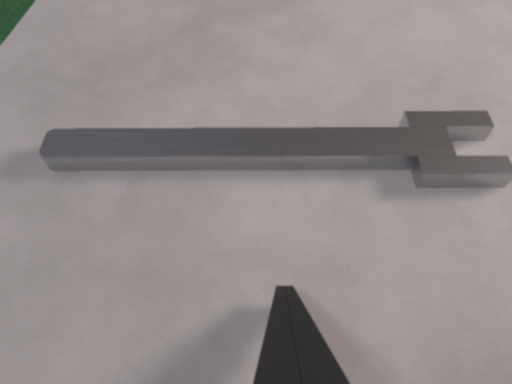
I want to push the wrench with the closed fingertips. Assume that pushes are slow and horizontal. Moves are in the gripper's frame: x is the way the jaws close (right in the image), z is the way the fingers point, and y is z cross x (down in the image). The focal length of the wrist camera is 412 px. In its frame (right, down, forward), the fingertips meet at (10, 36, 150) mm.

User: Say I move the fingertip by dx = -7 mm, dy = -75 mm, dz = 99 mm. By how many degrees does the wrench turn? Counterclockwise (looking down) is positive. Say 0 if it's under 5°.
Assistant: -35
